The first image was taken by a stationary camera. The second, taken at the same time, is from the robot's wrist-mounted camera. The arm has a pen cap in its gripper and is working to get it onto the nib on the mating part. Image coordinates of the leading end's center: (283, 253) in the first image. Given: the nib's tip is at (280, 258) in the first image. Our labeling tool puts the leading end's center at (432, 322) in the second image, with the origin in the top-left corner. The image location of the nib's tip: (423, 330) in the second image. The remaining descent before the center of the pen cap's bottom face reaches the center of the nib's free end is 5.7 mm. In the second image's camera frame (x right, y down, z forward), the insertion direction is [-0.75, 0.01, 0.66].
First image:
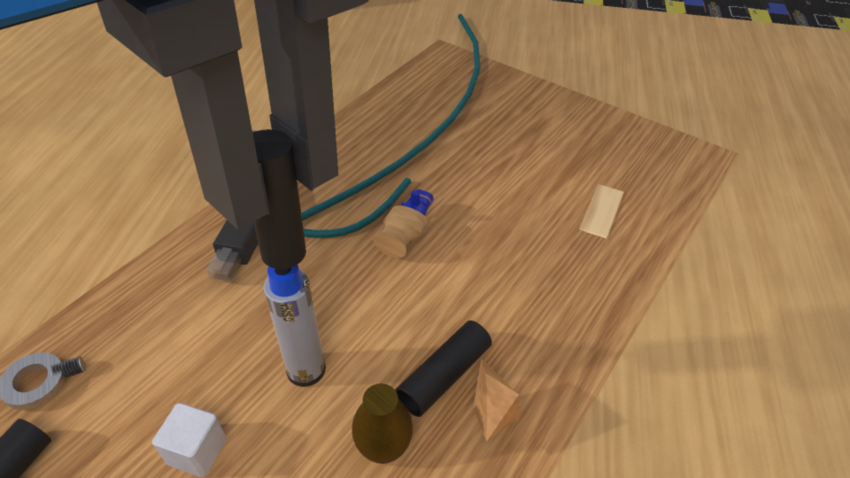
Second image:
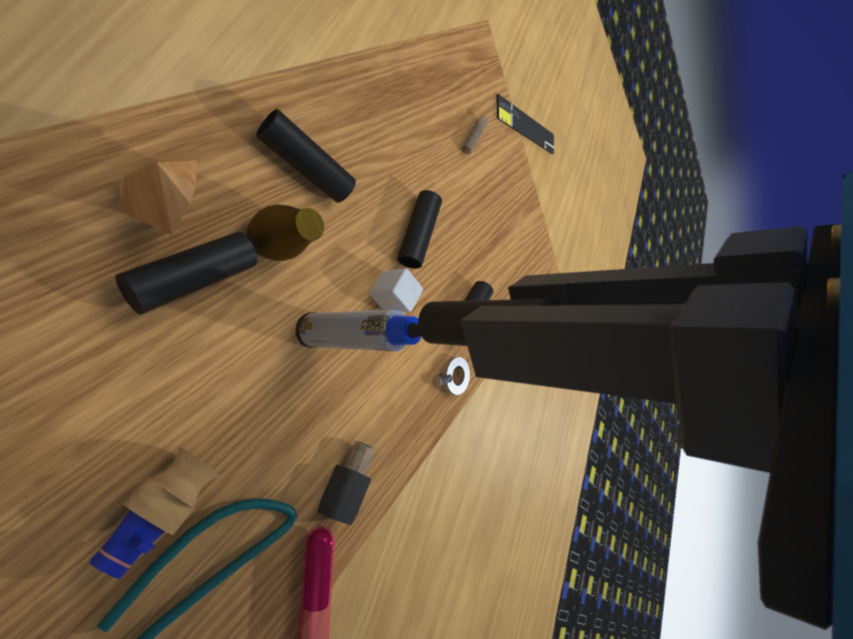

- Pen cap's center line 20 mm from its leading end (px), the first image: (276, 212)
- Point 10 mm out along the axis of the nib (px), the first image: (276, 240)
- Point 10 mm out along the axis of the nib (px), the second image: (443, 330)
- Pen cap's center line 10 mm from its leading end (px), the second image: (452, 323)
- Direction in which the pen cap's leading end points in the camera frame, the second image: [-0.72, -0.02, 0.69]
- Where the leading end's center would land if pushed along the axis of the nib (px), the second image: (421, 322)
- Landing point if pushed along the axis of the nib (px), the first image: (286, 263)
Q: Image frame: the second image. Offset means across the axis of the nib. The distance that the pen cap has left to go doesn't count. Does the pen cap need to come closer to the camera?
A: No.
